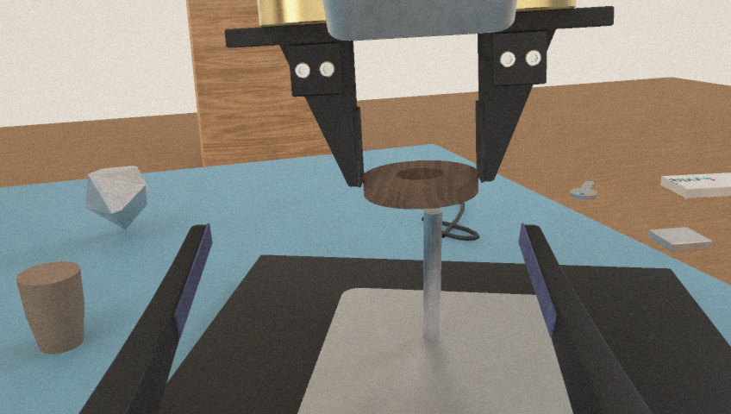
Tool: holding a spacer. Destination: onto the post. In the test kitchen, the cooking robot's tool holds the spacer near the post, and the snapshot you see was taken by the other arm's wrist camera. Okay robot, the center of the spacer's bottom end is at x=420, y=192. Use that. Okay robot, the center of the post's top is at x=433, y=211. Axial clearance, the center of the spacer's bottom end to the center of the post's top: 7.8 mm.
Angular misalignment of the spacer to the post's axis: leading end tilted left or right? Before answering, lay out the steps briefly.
Leading end at x=420, y=192
10 mm back along its center line: x=419, y=165
If it were straight, that would be at x=420, y=165
The difference has a component of 1.2 px left
At about 2.83 px/mm, that's 1.2 / 2.83 = 0.4 mm
Its back end leans asin(0.4 / 10) = 2° that way, so its leading end points right
So: right
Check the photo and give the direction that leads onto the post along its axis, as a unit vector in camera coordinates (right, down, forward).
[0.02, 0.95, 0.32]
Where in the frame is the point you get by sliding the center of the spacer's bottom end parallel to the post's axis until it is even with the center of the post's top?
x=420, y=212
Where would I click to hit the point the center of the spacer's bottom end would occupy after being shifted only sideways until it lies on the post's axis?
x=433, y=190
